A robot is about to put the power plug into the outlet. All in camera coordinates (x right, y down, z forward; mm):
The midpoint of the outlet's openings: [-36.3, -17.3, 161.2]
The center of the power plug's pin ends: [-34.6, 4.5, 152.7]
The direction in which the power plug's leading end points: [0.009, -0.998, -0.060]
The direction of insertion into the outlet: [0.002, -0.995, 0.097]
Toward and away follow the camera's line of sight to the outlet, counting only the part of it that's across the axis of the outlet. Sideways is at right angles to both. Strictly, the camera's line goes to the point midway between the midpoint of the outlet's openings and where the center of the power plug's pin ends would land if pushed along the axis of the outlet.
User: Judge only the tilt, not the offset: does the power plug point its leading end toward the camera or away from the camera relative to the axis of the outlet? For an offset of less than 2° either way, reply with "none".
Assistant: toward
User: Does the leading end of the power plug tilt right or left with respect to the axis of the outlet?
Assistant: left
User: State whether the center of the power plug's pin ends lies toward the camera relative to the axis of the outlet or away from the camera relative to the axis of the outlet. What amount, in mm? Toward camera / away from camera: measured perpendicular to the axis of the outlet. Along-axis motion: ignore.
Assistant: toward, 7 mm
